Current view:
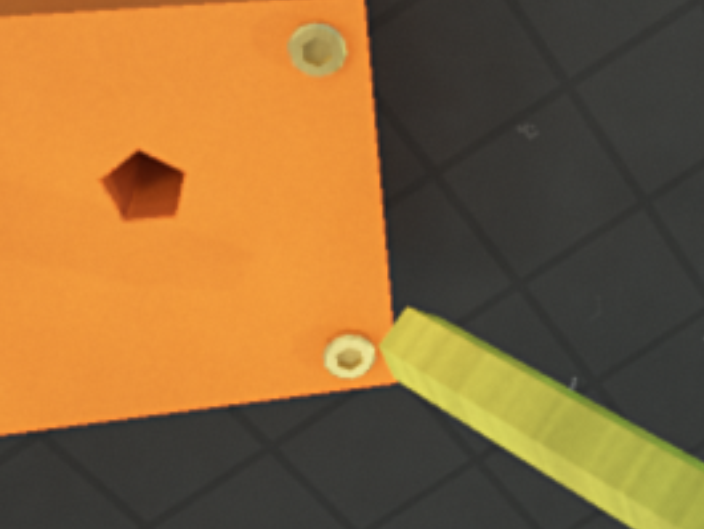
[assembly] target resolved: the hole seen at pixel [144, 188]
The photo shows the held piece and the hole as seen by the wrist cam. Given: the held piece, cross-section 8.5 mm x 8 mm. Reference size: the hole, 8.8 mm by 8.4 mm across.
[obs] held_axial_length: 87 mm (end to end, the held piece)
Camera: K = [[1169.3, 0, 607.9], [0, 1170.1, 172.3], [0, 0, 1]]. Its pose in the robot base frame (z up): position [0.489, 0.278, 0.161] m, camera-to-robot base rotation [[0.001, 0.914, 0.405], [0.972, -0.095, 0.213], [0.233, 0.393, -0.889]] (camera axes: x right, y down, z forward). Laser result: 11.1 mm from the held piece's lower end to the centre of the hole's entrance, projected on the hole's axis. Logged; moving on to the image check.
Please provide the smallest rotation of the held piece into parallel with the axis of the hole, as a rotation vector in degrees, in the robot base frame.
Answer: [33, 1, 0]
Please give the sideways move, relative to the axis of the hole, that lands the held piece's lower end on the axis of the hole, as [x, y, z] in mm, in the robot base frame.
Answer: [-16.9, -26.9, 0.0]
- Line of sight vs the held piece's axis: 45.1°
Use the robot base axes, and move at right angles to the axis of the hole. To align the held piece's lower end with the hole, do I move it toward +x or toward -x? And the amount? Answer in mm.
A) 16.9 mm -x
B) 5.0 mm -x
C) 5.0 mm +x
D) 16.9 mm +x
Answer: A
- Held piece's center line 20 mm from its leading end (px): (527, 410)
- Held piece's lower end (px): (408, 340)
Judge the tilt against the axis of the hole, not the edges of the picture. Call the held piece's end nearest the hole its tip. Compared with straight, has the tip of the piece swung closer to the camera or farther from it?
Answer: farther
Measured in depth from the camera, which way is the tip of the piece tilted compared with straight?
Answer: Away from the camera
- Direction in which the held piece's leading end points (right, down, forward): [-0.72, -0.27, 0.64]
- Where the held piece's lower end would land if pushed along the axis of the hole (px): (400, 292)
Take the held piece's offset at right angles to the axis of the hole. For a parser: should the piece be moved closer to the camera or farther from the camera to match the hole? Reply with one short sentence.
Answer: It should be moved closer to the camera.
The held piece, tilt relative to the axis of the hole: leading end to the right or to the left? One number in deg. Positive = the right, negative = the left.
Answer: -32.2
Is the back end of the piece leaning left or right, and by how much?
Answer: Right, 32.2°
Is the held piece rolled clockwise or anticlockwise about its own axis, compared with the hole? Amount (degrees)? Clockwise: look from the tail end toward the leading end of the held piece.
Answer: 0.0°
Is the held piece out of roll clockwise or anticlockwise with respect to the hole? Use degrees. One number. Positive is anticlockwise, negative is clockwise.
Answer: 0.0
